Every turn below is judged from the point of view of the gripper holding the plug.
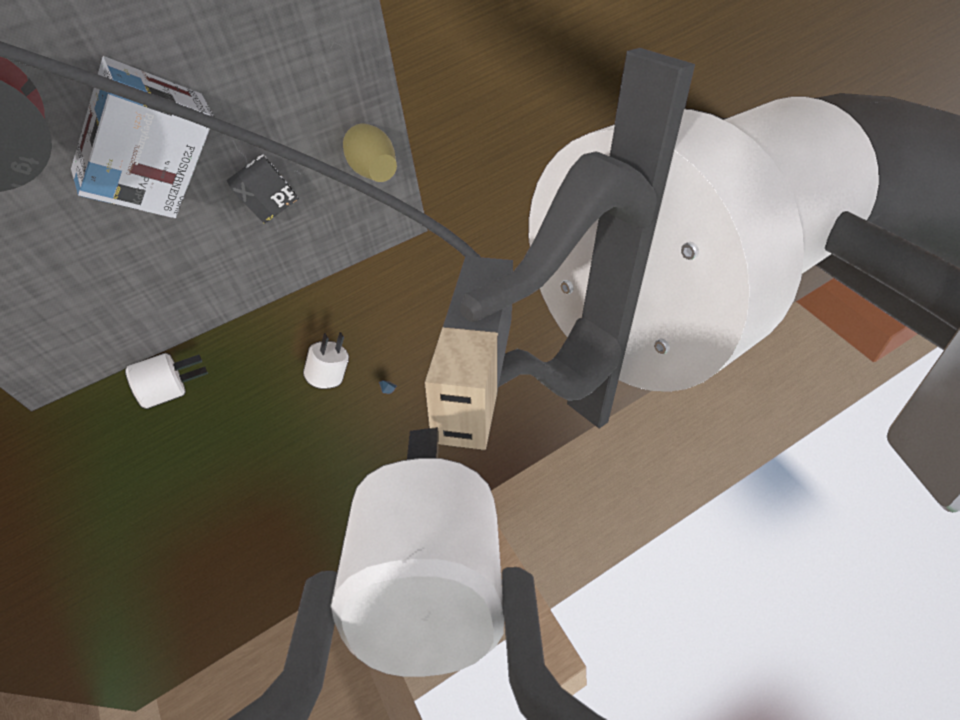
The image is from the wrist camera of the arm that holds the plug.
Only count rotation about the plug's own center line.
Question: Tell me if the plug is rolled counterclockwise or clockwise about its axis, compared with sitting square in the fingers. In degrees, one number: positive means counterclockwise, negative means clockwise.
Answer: +8.2
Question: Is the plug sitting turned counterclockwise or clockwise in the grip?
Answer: counterclockwise
